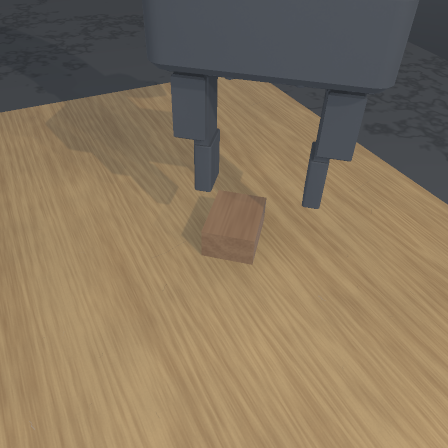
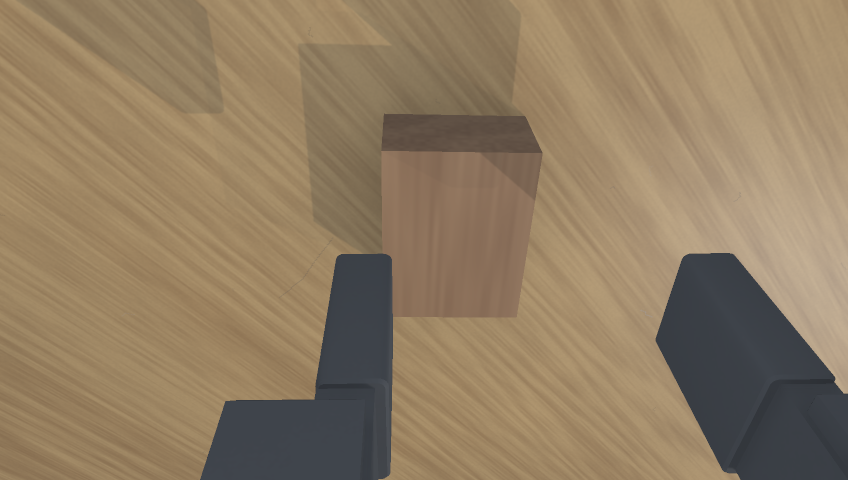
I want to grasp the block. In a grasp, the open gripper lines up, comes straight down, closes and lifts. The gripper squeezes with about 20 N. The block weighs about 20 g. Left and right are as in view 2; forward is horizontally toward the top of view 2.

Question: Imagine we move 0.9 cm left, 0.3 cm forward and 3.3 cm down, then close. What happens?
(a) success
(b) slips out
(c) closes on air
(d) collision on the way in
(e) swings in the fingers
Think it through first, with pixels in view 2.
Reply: Open fingertips: (355, 204) and (581, 205)
Their height above the table: 1.0 cm
Way in: clear.
The fingers overlap it by 1.1 cm from their tips.
Width at the pads: 3.4 cm
Once gripped, the pads press on it head-on.
Weight: about 20 g
Center of mass: (452, 219), 0.4 cm horizontally from the middle of where it's gripped
The pads can hold that.
Answer: a

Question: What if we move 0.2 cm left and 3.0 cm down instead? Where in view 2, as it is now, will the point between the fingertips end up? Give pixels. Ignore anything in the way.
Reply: (500, 221)

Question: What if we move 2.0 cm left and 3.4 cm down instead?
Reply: (425, 214)
